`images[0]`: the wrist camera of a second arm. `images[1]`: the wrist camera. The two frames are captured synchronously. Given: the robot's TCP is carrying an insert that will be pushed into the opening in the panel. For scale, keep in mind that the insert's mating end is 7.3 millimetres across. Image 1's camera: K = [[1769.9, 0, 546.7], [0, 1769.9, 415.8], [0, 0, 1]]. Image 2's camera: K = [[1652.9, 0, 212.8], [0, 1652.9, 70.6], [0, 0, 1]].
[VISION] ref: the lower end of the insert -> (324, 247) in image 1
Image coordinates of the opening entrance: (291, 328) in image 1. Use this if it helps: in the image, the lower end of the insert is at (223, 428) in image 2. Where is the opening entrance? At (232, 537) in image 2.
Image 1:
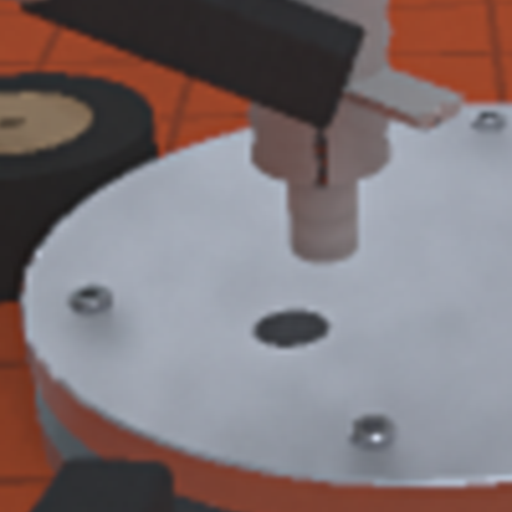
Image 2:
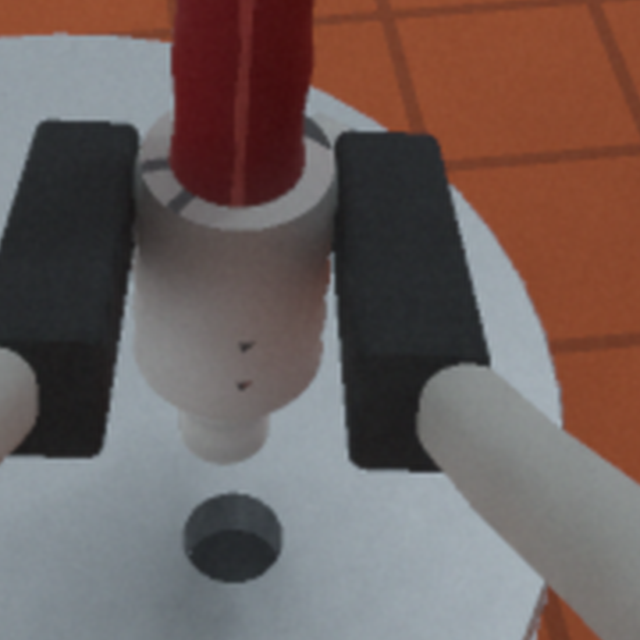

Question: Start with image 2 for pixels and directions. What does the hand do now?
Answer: Tilt the insert's tail end 2° left and 2° toward the camera, pivoting on its lower end. Shift the insert 0.7 mm right and 4.1 mm toward the camera. Then slide it straight in.
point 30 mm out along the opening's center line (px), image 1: (268, 61)
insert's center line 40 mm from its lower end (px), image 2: (242, 49)
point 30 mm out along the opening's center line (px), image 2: (232, 309)
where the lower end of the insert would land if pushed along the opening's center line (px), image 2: (224, 493)
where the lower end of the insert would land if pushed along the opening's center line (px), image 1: (330, 326)
